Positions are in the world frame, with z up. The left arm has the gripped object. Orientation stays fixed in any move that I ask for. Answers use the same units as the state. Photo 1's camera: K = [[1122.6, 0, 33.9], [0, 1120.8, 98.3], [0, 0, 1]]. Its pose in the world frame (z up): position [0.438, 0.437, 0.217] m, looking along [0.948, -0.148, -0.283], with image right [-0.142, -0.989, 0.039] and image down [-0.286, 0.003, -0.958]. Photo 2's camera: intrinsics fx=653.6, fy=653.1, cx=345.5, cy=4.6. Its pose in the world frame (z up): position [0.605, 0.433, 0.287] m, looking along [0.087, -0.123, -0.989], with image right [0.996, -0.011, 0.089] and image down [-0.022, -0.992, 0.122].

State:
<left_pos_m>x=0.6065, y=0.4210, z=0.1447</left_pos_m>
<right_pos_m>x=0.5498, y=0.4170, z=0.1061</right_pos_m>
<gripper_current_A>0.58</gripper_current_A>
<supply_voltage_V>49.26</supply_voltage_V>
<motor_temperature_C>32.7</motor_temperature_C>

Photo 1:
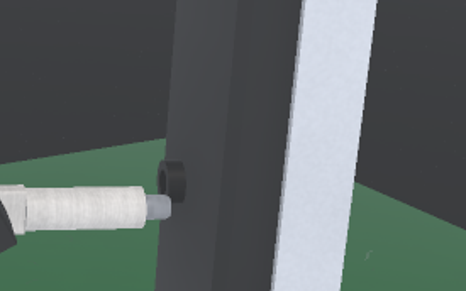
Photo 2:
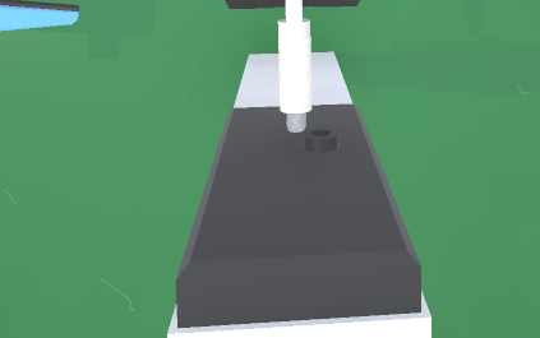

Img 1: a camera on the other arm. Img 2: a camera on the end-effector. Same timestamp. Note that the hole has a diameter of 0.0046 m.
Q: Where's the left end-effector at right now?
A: x=0.6065, y=0.4210, z=0.1447
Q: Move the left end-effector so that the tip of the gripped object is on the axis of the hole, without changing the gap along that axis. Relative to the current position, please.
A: x=0.0052, y=0.0000, z=0.0023
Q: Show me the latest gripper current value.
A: 0.58 A
